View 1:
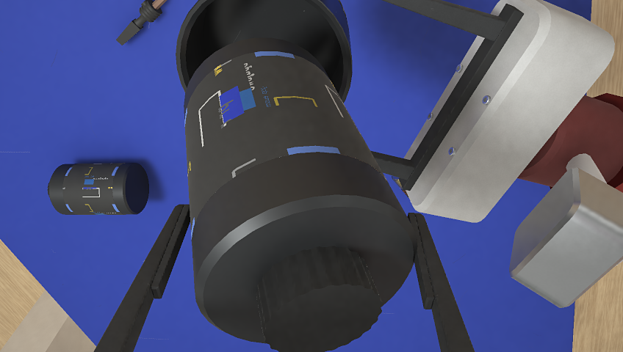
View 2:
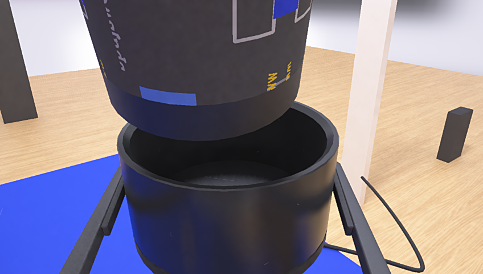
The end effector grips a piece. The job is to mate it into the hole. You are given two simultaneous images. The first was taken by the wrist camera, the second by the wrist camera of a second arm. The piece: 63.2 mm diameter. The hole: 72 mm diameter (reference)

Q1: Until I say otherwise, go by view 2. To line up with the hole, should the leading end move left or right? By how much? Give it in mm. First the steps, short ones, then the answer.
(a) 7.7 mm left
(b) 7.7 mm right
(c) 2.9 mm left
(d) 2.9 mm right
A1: Leading end at [205, 81], hole at [229, 127]
Gap along the axis ≈ 18.6 mm
Pushed straight in, it lands at [208, 130]
Its miss has a component of 20.9 px left
Scale that way ≈ 2.72 px/mm
Offset = 20.9 / 2.72 = 7.7 mm
=> b

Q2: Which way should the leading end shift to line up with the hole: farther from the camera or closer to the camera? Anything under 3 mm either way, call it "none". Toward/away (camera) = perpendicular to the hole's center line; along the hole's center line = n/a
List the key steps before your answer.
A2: View 2: leading end at [205, 81], hole at [229, 127]
View 1: leading end at [260, 105], hole at [264, 71]
Let g be the gap along the axis, d the offset away from view 2's camera, and s the offset to the right in view 2
s ≈ -7.7 mm
In view 2 it looks 15.9 mm out along the axis: 0.91 g + 0.42 d + 0.01 s = 15.9
In view 1 it looks 2.4 mm across the axis (right is positive): -1.0 d - 0.05 s = 2.4
Solving: g = 18.5 mm, d = -2.0 mm
=> none

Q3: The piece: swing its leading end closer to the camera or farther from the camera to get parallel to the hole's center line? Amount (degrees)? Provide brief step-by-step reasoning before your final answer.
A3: If it were straight, the piece would be seen about 73° from end-on
It's seen about 56° from end-on
Its tail end leans 73 - 56 = 17° closer to the camera, so its leading end points farther from the camera
=> Closer, 17°
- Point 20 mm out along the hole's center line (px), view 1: [258, 90]
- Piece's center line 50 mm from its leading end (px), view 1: [282, 180]
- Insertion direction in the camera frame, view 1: [0.03, -0.59, 0.81]
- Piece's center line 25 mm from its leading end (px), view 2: [200, 9]
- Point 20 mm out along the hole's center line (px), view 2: [228, 74]
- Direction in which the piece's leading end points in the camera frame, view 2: [-0.01, 0.73, 0.68]
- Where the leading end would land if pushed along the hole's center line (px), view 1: [265, 87]

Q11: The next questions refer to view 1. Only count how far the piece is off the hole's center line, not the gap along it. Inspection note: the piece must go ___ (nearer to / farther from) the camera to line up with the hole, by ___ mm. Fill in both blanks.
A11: Nearer to, 7.6 mm
